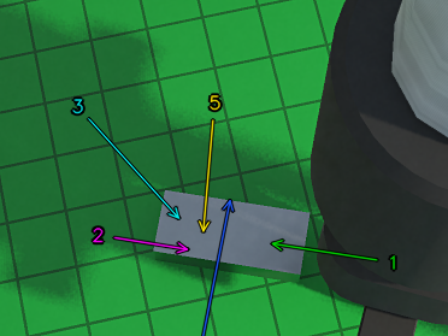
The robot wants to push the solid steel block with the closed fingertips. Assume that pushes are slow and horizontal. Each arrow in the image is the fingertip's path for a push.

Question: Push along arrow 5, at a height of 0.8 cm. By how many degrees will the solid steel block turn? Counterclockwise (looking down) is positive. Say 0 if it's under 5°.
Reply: 40
